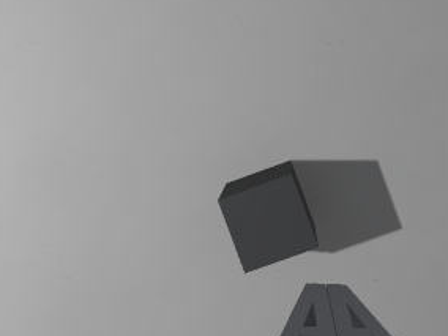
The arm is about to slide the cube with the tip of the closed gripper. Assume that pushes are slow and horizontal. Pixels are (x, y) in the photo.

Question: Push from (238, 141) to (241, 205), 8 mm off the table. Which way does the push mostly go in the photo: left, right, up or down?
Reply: down

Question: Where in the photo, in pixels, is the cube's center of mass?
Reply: (269, 213)

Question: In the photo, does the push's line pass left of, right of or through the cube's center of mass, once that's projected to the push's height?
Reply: Left of it

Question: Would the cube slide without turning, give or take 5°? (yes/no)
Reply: no
